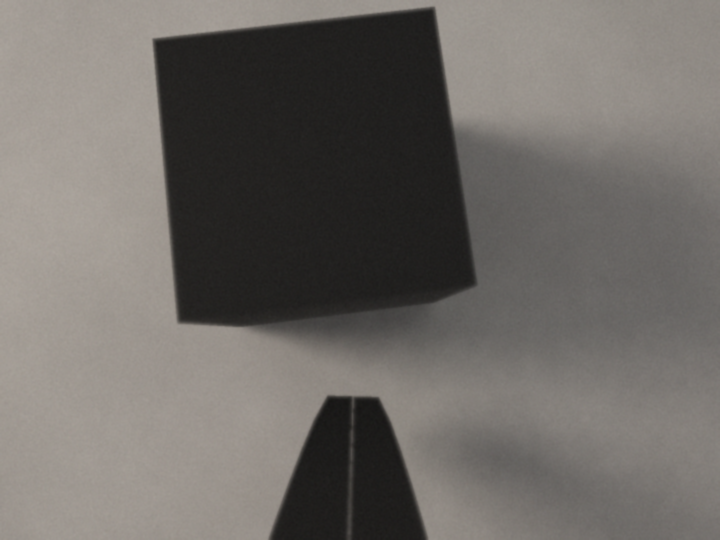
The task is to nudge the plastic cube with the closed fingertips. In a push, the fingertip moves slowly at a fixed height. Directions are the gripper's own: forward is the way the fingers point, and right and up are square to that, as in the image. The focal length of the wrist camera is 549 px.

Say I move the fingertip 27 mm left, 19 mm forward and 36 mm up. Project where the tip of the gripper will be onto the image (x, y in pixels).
[243, 236]

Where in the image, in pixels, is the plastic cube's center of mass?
[320, 195]

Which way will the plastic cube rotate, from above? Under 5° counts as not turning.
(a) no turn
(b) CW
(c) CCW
b
